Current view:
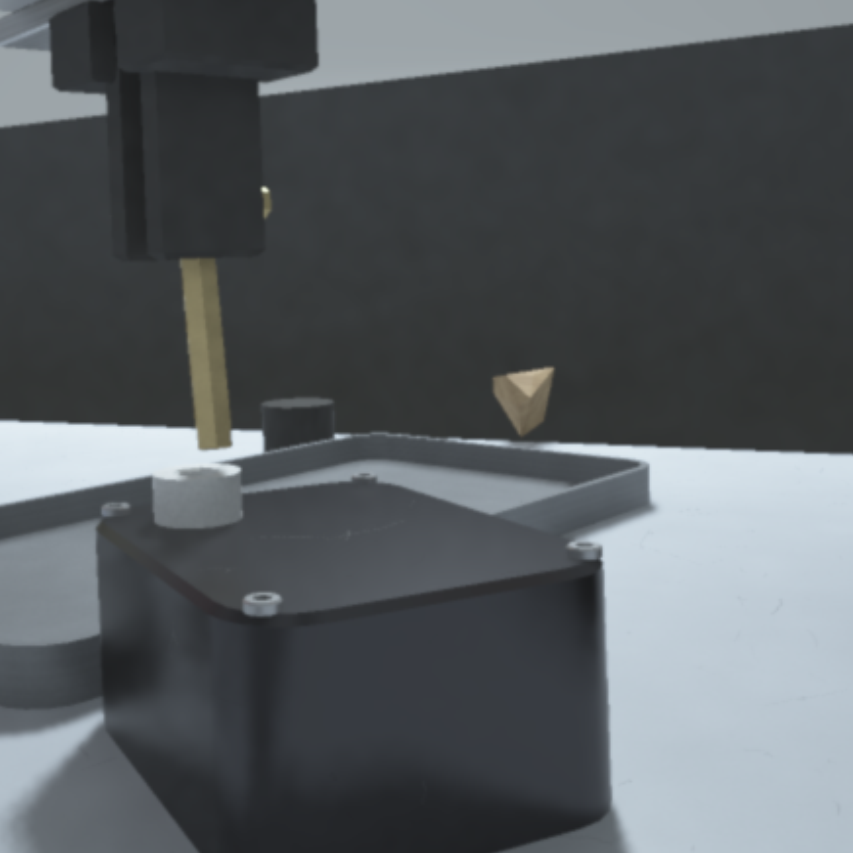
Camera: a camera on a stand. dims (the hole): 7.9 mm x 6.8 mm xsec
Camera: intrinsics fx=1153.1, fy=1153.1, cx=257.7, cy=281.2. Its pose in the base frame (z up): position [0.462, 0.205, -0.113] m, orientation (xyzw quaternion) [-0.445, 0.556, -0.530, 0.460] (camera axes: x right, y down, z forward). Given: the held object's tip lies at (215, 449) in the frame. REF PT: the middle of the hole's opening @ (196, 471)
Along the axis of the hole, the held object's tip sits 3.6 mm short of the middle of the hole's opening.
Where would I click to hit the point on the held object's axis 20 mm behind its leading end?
(205, 339)

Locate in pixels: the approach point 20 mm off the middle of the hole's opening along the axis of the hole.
(191, 360)

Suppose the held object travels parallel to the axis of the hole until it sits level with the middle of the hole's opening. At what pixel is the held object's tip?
(216, 469)

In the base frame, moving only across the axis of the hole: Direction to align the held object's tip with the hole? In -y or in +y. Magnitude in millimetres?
3.7 mm +y

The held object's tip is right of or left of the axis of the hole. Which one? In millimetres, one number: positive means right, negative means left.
3.6

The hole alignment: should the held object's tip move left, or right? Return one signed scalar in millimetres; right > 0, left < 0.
-3.6

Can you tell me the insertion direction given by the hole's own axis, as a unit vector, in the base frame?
[0.00, 0.00, -1.00]

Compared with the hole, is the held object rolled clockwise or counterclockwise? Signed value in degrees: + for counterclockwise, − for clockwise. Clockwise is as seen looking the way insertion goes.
14

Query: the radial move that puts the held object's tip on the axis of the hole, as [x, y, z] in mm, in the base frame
[-1.1, 3.7, 0.0]

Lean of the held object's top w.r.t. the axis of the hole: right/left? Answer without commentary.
left

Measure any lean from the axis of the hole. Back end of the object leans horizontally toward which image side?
Left

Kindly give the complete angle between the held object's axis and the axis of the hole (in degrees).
8
